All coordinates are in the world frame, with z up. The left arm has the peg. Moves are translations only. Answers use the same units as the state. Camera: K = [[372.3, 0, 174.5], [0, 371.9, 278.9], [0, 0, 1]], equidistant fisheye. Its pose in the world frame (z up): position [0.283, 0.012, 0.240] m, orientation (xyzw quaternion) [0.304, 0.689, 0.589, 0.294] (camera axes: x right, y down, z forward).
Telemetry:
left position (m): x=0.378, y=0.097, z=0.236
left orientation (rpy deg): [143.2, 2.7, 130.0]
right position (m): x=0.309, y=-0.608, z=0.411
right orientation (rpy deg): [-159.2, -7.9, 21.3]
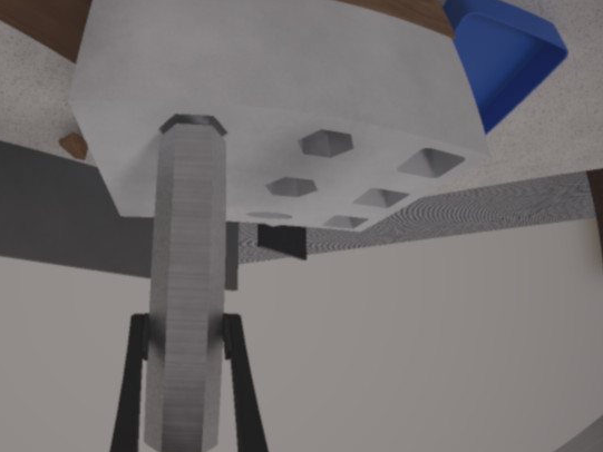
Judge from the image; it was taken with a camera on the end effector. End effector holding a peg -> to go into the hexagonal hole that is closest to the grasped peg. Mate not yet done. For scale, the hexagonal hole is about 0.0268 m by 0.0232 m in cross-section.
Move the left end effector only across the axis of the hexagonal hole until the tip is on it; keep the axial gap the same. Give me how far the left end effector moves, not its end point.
x=0.000, y=0.000, z=0.000
